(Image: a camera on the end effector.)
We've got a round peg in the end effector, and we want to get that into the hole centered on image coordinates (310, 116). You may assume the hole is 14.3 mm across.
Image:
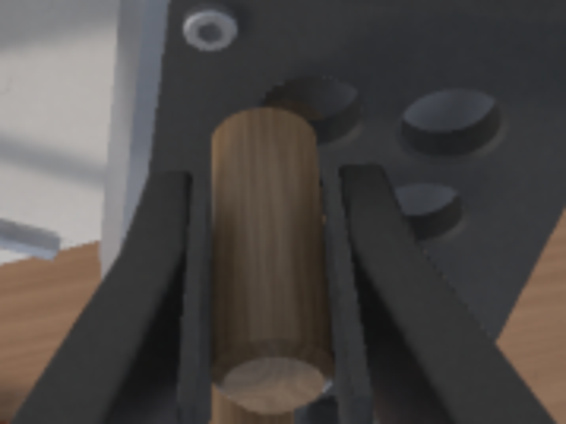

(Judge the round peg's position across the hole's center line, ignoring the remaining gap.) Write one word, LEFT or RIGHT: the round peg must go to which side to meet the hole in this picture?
RIGHT
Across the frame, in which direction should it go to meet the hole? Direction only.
right
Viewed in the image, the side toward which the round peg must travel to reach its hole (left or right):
Right
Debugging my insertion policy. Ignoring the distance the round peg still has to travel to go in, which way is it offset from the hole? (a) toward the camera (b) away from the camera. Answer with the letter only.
a
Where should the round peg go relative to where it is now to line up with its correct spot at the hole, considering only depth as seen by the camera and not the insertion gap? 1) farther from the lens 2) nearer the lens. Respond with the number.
1
